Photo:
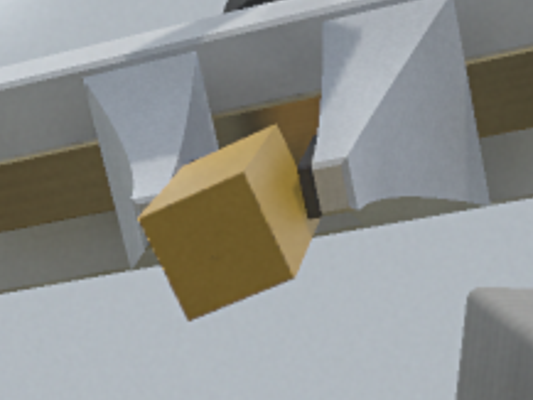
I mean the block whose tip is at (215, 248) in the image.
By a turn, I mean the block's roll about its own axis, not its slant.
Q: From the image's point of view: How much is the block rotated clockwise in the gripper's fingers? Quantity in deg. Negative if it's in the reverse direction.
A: -13
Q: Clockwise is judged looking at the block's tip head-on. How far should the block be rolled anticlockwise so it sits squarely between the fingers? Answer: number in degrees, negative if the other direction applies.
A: -13
